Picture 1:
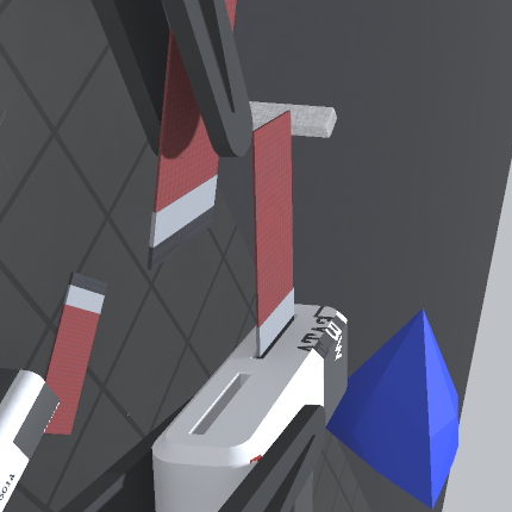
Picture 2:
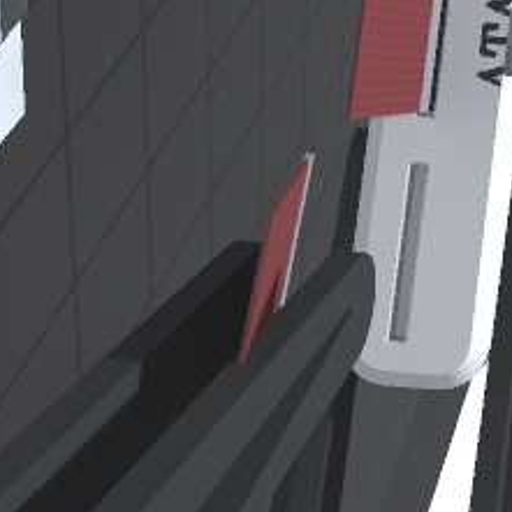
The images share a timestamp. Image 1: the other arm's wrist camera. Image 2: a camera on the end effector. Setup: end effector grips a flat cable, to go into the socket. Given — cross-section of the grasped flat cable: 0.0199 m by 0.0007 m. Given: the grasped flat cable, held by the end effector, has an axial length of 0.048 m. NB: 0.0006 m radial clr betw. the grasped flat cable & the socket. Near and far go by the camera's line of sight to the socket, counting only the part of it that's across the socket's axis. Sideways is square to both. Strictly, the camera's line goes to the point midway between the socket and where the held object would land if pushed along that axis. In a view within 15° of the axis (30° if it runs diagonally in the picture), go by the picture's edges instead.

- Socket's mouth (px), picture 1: [222, 401]
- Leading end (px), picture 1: [181, 246]
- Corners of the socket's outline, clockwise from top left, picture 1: [240, 372], [250, 373], [202, 433], [190, 432]
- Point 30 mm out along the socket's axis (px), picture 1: [216, 236]
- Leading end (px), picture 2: [295, 240]
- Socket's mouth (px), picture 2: [407, 252]
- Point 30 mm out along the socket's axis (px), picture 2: [354, 279]
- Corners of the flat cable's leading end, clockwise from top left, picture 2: [310, 149], [316, 150], [279, 332], [273, 332]
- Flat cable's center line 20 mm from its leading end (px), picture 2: [277, 274]
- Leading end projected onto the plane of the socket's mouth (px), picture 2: [349, 220]
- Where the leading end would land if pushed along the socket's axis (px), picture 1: [187, 388]

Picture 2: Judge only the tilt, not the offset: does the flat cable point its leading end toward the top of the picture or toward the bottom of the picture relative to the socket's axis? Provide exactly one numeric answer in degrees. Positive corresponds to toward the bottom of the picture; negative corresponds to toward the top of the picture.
-4.4

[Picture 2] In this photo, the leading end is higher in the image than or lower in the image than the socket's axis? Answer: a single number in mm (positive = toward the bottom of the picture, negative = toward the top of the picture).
-3.8

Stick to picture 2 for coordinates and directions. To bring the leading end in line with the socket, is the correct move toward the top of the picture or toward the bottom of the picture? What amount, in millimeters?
3.8 mm down

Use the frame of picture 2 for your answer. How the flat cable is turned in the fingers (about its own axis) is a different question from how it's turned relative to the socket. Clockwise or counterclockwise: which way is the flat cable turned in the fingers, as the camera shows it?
clockwise

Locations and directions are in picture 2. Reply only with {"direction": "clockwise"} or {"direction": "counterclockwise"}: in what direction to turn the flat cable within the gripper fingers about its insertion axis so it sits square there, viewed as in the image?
{"direction": "counterclockwise"}

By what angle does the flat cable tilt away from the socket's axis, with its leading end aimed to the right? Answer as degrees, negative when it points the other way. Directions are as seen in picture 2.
-9.1

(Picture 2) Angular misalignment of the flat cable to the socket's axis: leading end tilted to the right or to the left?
Left

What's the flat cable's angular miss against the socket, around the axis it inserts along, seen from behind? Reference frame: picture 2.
4.2 degrees clockwise

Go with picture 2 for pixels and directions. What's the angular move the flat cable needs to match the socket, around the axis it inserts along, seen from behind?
4.2 degrees counterclockwise
